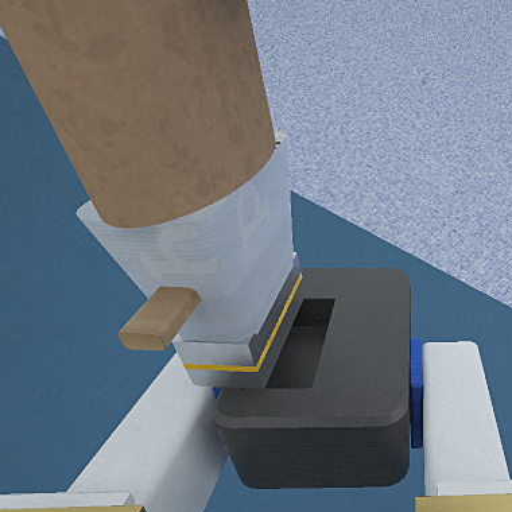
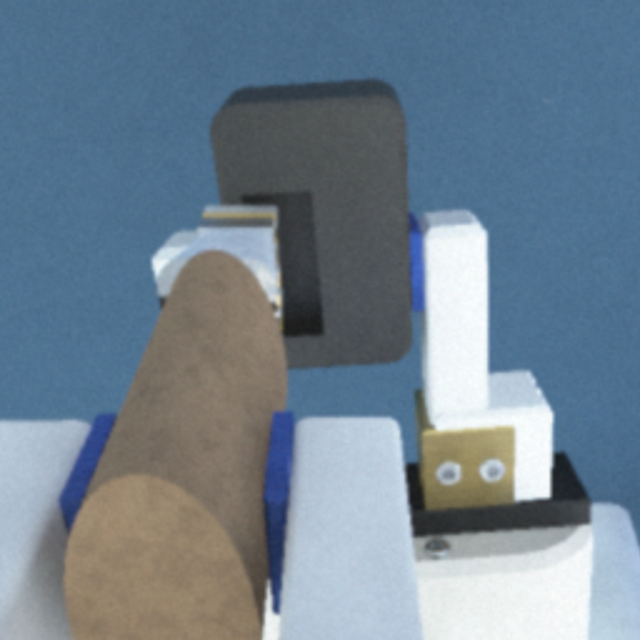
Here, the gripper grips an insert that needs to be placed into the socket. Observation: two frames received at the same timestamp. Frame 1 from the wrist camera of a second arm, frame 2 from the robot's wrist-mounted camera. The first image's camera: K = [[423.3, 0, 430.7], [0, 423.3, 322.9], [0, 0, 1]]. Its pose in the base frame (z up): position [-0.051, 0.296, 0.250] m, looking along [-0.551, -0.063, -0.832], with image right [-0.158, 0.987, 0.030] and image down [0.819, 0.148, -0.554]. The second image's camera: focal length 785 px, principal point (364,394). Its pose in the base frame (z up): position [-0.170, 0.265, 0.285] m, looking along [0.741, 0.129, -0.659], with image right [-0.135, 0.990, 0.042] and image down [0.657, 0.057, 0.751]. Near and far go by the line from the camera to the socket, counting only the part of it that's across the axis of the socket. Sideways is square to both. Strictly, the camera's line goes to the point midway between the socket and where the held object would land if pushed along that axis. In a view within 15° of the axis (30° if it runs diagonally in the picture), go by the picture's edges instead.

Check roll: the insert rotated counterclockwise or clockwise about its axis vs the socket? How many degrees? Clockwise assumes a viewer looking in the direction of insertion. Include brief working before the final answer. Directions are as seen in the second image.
Across its tip, its midline runs from (216,277) to (278,276)
Matched to the socket, that would run from (216,278) to (278,274)
So it's rolled about 4° clockwise
Final answer: 4° clockwise
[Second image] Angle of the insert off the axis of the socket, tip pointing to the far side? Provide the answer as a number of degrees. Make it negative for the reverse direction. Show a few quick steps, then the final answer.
If it were straight, the insert would be seen about 23° from end-on
It's seen about 25° from end-on
Its back end leans 25 - 23 = 2° to the far side, so its tip points to the near side
Final answer: -2
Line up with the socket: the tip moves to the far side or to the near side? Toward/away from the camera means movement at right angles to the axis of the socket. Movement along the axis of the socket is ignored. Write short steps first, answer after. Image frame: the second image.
The second image: tip at (247,276), socket at (284,268)
The first image: tip at (257,337), socket at (294,337)
Let g be the gap along the axis, d the offset away from the second image's camera, and s the offset to the right in the second image
s ≈ -5.5 mm
In the second image it looks 2.5 mm out along the axis: 0.36 g + 0.93 d + 0.05 s = 2.5
In the first image it looks 1.5 mm out along the axis: 0.79 g - 0.48 d - 0.39 s = 1.5
Solving: g = 0.8 mm, d = 2.7 mm
Final answer: Near side
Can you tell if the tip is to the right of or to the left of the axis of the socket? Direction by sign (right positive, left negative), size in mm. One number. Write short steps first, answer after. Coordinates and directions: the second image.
Tip at (247,276), socket at (284,268)
Gap along the axis ≈ 0.8 mm
Pushed straight in, it lands at (248,275)
Its miss has a component of 34.2 px left
Scale that way ≈ 6.18 px/mm
Offset = 34.2 / 6.18 = 5.5 mm
Final answer: -5.5
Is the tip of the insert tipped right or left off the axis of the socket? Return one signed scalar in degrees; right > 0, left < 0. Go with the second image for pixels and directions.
-1
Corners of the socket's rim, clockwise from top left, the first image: (281,298), (335,298), (312,388), (240,388)
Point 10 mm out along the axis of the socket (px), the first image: (283,290)
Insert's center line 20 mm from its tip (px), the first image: (224,235)
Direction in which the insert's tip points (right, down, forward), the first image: [-0.03, 0.76, 0.65]
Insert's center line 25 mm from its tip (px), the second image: (230,353)
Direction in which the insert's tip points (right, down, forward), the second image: [-0.03, -0.54, 0.84]
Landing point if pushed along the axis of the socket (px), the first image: (258,340)
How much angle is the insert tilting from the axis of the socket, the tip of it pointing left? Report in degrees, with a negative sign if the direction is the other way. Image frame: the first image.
-1
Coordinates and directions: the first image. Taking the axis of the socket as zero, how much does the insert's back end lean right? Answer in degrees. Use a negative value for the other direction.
-1
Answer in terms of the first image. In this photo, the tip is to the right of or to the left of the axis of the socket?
Left
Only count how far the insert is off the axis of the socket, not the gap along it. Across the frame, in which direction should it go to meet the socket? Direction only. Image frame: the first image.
right
